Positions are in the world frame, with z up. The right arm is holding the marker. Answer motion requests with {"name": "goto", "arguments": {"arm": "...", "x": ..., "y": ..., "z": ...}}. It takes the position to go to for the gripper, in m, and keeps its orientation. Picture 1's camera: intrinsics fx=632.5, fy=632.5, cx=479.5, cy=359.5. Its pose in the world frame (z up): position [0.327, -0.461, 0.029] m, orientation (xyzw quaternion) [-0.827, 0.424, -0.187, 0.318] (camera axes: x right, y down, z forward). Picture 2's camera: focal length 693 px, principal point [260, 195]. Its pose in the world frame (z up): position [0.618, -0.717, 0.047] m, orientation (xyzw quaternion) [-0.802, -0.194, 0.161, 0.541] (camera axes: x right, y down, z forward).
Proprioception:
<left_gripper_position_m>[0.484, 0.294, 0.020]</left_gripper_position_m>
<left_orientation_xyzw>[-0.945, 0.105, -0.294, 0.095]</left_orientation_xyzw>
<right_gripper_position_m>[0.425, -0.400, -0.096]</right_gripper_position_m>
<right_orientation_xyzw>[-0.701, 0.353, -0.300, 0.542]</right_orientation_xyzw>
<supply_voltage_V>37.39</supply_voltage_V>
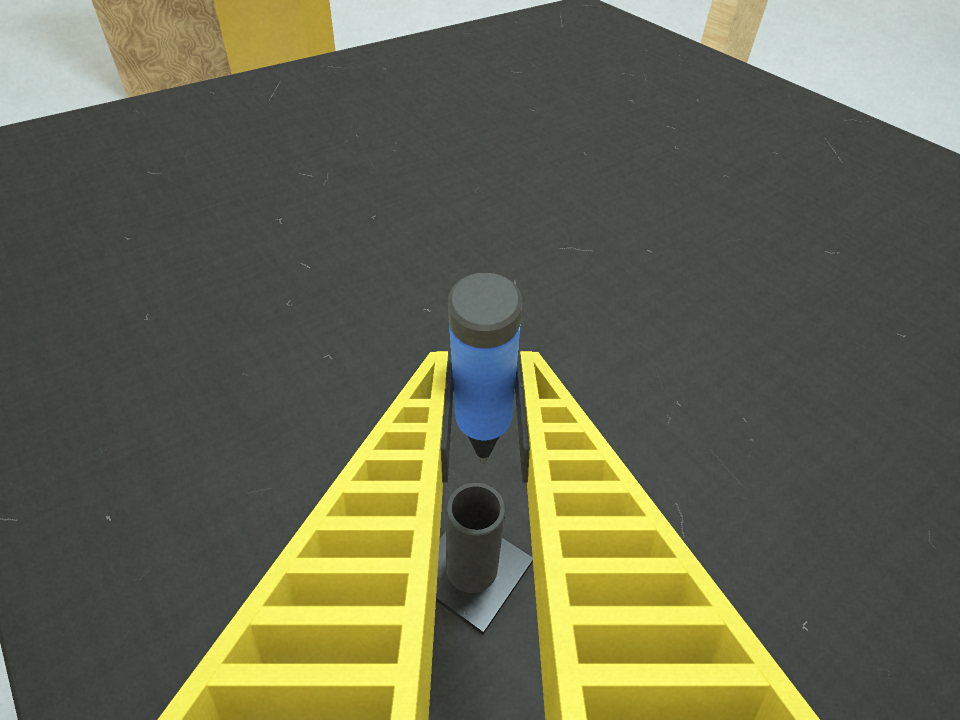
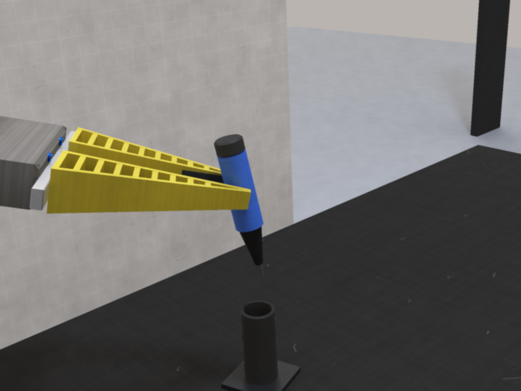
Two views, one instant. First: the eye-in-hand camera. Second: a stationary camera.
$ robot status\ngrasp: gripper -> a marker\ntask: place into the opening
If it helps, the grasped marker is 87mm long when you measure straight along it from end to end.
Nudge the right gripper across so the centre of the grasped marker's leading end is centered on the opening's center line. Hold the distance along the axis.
{"name": "goto", "arguments": {"arm": "right", "x": 0.421, "y": -0.401, "z": -0.096}}

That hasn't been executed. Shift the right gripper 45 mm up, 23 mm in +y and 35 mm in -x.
{"name": "goto", "arguments": {"arm": "right", "x": 0.390, "y": -0.377, "z": -0.051}}

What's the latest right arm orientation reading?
[-0.701, 0.353, -0.300, 0.542]
